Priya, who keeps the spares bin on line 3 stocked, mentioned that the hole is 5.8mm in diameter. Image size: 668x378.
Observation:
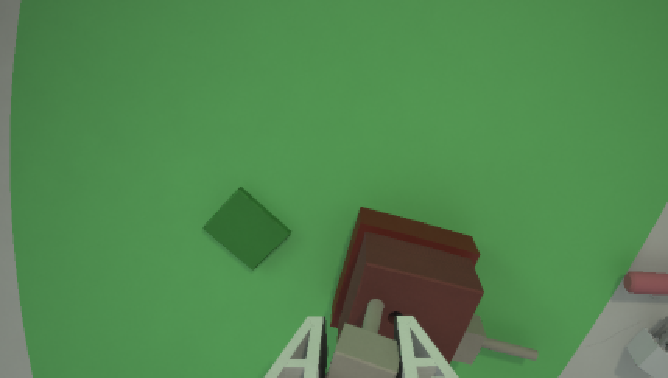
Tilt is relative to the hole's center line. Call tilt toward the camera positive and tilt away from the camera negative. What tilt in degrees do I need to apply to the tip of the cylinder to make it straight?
+8°
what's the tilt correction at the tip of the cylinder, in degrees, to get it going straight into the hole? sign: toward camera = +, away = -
+8°
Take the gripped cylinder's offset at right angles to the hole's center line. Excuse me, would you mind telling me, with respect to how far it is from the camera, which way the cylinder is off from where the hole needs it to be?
Too near the camera
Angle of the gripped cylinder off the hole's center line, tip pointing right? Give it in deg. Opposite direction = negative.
+7
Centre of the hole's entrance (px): (395, 318)
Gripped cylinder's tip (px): (376, 305)
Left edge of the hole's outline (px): (387, 319)
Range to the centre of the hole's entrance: 17.3 cm
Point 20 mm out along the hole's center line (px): (399, 353)
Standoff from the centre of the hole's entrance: 2 mm
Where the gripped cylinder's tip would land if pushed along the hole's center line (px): (375, 303)
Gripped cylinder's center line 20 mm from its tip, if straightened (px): (377, 340)
